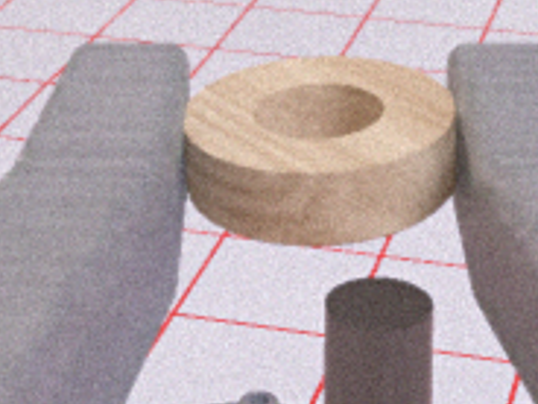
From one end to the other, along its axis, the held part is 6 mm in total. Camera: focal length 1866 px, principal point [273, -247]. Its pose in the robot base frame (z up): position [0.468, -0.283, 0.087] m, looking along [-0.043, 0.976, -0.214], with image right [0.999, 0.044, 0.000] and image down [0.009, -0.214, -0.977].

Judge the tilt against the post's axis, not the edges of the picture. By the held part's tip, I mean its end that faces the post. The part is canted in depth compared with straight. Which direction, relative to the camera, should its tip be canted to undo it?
Toward the camera

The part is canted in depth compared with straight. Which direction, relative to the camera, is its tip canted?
Away from the camera

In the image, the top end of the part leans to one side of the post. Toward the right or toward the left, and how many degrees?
Toward the left, 3°

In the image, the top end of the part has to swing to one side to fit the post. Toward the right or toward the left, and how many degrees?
Toward the right, 3°

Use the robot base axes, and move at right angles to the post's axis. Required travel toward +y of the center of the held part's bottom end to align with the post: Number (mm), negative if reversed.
+0.1

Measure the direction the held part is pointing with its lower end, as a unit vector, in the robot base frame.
[0.05, 0.03, -1.00]

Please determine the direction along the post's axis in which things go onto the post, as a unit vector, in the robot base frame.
[0.00, 0.00, -1.00]

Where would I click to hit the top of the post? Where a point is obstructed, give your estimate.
[378, 303]

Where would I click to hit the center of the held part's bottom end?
[322, 181]

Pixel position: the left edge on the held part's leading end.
[187, 185]

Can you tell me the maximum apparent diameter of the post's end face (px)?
110

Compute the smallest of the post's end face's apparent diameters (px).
55

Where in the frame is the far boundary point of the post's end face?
[378, 276]

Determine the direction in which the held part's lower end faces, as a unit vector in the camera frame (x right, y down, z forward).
[0.05, 0.97, 0.24]

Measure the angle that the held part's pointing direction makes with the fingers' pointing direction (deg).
89

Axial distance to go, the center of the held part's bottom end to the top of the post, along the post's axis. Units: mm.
9.9 mm

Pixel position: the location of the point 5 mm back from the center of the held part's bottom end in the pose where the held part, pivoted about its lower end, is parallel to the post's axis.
[322, 118]

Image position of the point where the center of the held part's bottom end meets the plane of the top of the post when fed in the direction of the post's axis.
[321, 302]

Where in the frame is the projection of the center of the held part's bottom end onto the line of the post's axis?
[380, 182]
